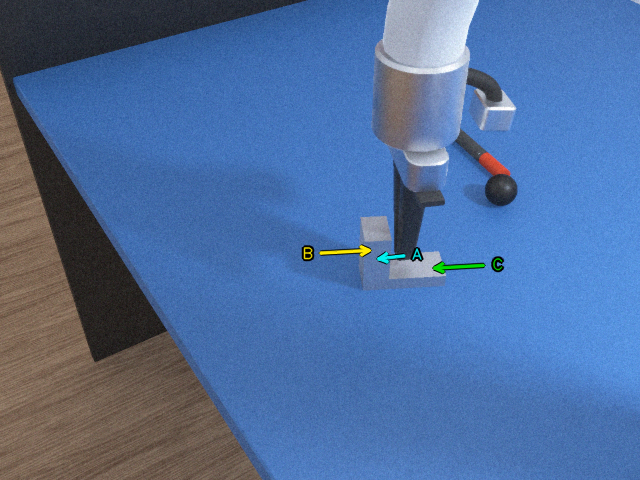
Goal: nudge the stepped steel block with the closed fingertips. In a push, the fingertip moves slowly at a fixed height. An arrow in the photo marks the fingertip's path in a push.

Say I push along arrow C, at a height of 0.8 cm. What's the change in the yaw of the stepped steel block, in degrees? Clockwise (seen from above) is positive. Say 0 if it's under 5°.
0
